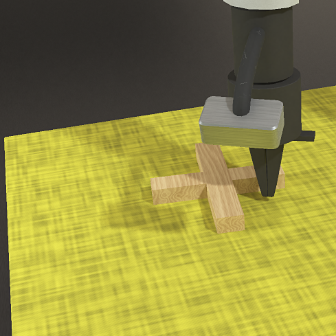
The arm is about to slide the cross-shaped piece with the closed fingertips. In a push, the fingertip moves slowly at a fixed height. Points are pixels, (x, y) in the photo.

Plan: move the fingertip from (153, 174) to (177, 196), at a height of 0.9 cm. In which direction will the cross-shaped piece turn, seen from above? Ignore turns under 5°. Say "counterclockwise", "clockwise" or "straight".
counterclockwise
